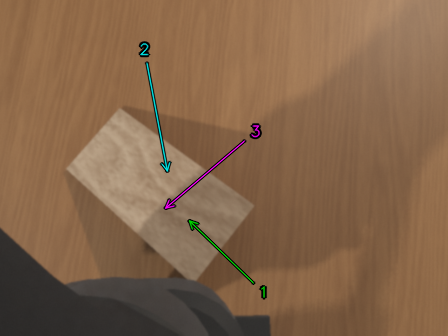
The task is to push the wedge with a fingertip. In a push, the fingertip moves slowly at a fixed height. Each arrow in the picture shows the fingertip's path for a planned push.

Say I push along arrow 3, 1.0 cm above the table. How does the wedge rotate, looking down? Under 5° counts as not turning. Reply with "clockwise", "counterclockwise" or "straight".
straight
